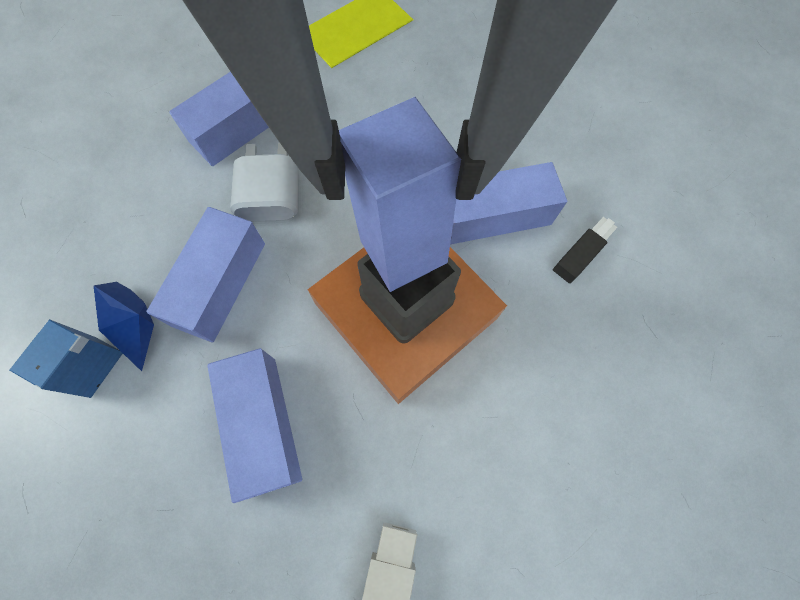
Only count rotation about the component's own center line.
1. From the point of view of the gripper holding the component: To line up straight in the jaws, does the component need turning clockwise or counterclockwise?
clockwise
